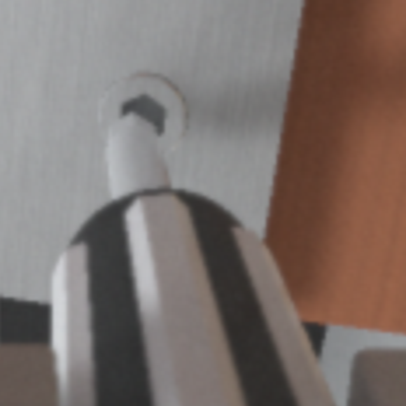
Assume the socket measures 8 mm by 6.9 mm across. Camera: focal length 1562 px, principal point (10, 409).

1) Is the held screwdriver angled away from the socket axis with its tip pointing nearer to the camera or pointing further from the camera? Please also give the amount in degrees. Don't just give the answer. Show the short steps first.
Tip at (131, 137)
50 mm back along its center line: (149, 233)
If it were straight, that would be at (88, 258)
The difference has a component of 41.1 px nearer to the camera
At about 7.95 px/mm, that's 41.1 / 7.95 = 5.2 mm
Its tail end leans asin(5.2 / 50) = 6° that way, so its tip points further from the camera
Answer: 6° further
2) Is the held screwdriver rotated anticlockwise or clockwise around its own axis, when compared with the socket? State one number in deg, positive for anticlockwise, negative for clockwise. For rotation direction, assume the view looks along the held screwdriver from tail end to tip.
4
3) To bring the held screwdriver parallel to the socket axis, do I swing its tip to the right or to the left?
Right
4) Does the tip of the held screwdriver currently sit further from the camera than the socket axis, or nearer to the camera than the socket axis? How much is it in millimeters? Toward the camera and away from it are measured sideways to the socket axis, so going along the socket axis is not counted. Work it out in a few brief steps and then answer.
Tip at (131, 137), socket at (142, 118)
Gap along the axis ≈ 9.8 mm
Pushed straight in, it lands at (137, 119)
Its miss has a component of 2.0 px further from the camera
Scale that way ≈ 6.41 px/mm
Offset = 2.0 / 6.41 = 0.3 mm
Answer: 0.3 mm further
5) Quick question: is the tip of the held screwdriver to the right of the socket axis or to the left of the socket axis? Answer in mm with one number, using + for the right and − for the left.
-0.7
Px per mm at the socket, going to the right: 6.6
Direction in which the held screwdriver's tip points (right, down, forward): [0.03, -0.39, 0.92]
